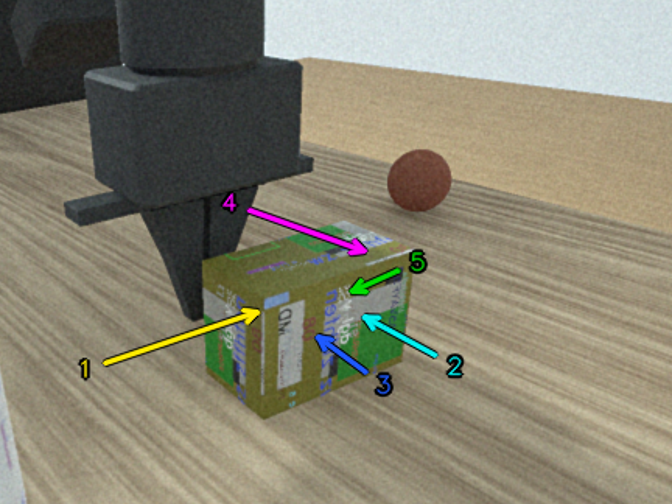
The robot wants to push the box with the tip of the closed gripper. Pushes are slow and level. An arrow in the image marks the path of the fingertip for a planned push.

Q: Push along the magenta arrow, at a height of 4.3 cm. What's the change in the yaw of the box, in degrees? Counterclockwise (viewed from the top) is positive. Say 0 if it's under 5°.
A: -26

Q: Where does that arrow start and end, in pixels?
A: From (249, 210) to (364, 251)
